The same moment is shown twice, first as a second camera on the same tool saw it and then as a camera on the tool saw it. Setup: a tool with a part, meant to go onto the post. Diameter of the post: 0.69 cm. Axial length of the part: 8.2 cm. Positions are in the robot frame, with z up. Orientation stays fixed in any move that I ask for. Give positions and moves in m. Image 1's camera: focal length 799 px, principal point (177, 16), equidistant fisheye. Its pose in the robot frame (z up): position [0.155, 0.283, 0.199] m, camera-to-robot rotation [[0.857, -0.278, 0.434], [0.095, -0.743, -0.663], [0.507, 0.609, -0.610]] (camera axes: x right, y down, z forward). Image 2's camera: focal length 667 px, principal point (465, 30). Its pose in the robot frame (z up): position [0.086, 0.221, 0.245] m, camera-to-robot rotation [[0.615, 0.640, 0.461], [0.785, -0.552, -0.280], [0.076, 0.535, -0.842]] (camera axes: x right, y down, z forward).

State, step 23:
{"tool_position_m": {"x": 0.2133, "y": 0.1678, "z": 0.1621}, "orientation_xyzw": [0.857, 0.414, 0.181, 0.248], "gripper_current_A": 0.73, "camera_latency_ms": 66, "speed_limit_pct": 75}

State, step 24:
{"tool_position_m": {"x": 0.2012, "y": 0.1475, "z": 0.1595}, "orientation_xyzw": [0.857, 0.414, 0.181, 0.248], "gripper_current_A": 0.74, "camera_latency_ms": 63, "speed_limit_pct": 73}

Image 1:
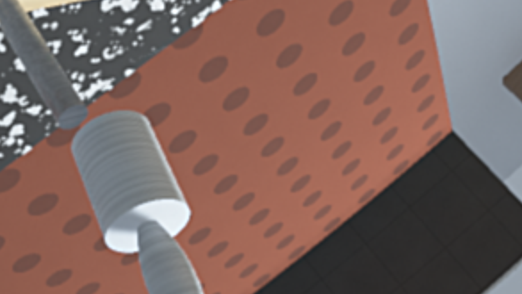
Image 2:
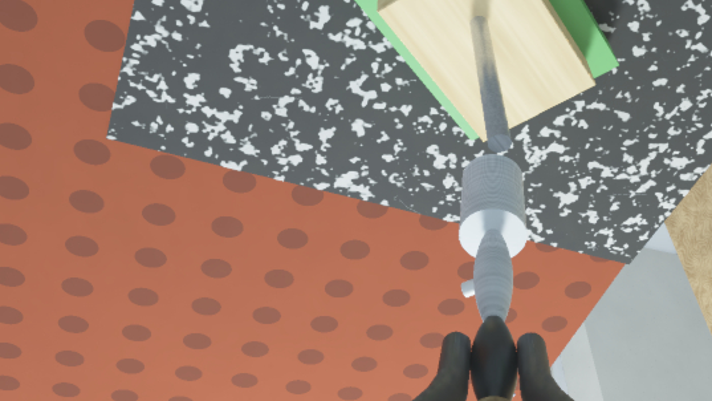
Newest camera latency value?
63 ms
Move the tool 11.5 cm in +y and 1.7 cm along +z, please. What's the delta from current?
{"x": 0.0000, "y": 0.1150, "z": 0.0170}
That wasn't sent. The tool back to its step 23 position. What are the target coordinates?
{"x": 0.2133, "y": 0.1678, "z": 0.1621}
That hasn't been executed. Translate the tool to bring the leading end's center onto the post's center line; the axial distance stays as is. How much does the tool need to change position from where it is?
{"x": -0.0082, "y": 0.0090, "z": 0.0000}
